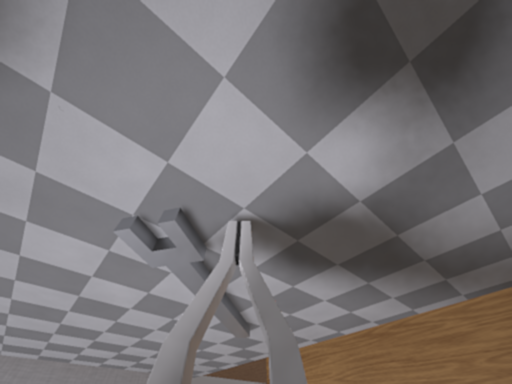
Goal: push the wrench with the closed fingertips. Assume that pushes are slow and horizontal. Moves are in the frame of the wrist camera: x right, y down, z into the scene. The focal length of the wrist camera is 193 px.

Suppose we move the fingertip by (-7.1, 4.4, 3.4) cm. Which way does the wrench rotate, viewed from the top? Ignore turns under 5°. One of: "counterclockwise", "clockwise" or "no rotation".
counterclockwise
